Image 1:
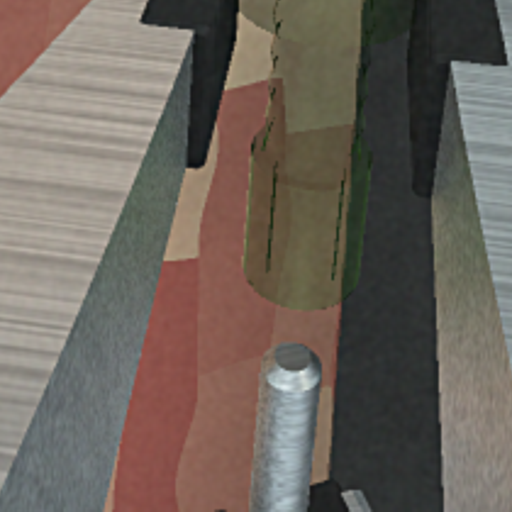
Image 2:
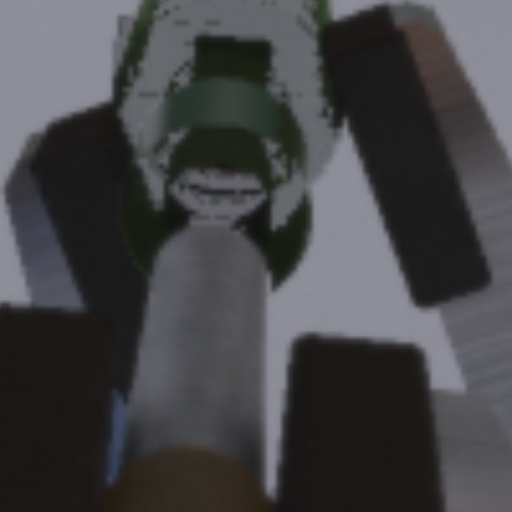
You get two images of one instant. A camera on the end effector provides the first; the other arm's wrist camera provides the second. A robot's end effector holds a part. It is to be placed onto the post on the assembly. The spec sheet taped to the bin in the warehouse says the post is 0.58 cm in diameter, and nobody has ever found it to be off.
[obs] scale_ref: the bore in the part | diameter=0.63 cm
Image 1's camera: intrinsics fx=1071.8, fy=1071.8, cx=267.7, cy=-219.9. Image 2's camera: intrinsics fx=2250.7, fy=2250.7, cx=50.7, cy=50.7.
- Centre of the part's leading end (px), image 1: (300,268)
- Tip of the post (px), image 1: (292,356)
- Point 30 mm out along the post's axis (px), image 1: (319,79)
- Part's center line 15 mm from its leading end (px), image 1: (313,127)
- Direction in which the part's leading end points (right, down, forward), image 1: [-0.07, 0.95, 0.29]
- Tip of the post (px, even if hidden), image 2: (210,273)
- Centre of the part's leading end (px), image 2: (215,219)
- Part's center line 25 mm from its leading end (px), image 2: (225,117)
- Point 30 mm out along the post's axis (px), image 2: (222,136)
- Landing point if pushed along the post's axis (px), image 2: (211,271)
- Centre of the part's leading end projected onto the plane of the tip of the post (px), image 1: (292,356)

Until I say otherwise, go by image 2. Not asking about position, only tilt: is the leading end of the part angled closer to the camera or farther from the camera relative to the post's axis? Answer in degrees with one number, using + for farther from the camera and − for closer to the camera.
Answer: 0

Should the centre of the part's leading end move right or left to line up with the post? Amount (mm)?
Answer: 0 mm

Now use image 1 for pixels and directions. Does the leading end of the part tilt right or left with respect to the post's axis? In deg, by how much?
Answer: 0 degrees
